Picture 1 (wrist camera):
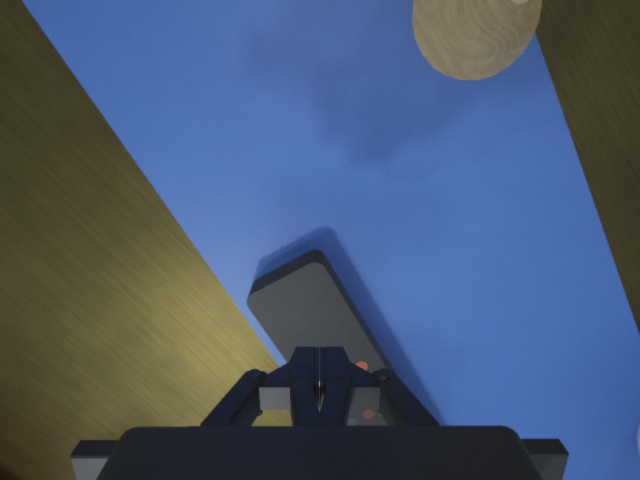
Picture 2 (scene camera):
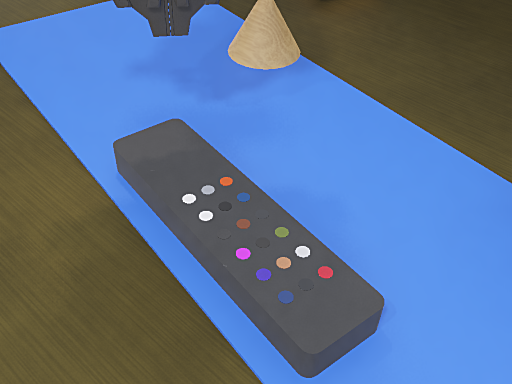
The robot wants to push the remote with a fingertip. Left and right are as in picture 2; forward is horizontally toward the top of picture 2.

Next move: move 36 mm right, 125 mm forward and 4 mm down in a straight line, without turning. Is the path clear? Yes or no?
Yes
